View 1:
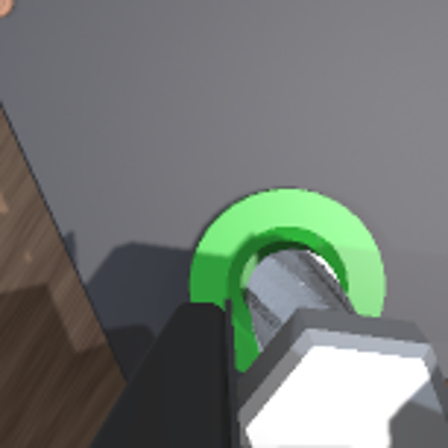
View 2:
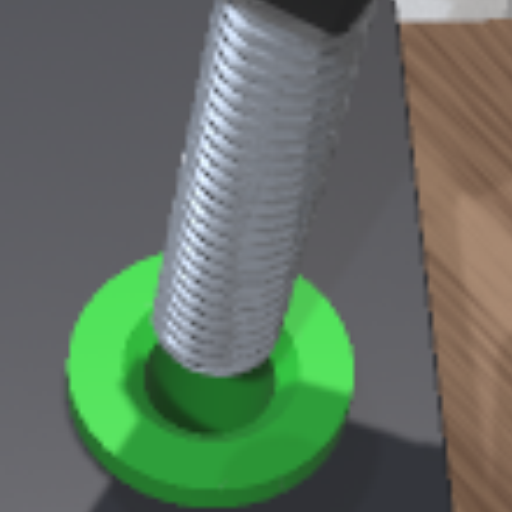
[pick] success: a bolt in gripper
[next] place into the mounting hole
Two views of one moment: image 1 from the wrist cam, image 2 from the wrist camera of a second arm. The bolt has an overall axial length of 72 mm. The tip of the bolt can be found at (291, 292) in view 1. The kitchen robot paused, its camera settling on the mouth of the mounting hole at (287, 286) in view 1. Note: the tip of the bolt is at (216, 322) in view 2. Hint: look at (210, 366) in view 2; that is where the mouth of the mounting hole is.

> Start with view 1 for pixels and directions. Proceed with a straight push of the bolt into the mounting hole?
Not yet. Tilt the bolt's tail end 4° toward the top of the picture, pivoting on its tip. Then guide it straight in.
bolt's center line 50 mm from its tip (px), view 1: (328, 383)
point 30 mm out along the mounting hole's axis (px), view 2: (233, 167)
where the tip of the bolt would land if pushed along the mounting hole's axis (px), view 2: (211, 365)
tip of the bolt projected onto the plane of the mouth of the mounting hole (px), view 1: (287, 286)
